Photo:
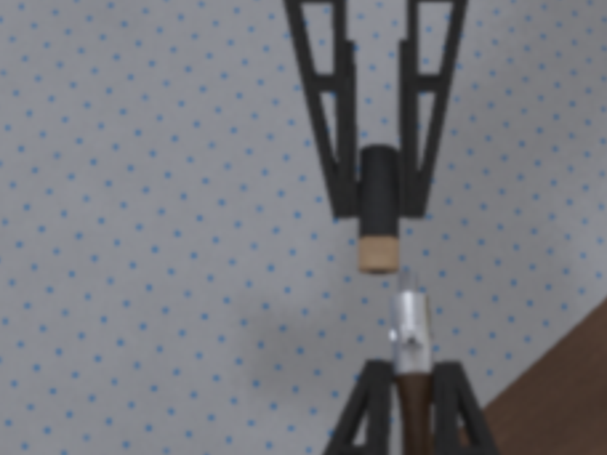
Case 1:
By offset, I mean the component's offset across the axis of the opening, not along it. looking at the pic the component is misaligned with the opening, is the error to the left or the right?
to the right

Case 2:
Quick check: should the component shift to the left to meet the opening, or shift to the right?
It should shift to the left.

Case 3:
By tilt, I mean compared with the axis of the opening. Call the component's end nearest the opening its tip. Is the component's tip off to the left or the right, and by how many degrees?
The left, 3°

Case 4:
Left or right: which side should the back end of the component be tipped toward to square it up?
Left

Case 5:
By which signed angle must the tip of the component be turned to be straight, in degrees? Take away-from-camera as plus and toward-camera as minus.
-12°

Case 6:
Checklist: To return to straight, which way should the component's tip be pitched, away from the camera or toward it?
The tip should be pitched 12° toward the camera.
